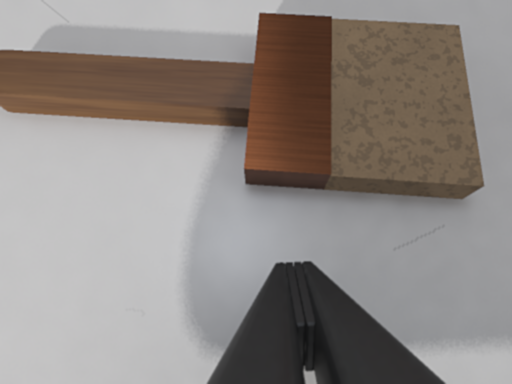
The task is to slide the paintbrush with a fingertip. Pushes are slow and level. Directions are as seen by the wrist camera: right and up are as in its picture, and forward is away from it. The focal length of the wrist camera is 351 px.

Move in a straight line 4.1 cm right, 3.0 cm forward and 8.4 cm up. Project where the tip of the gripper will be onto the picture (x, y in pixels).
[394, 35]

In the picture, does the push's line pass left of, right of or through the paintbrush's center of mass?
Right of it

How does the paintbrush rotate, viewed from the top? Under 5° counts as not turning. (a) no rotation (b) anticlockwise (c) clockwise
b
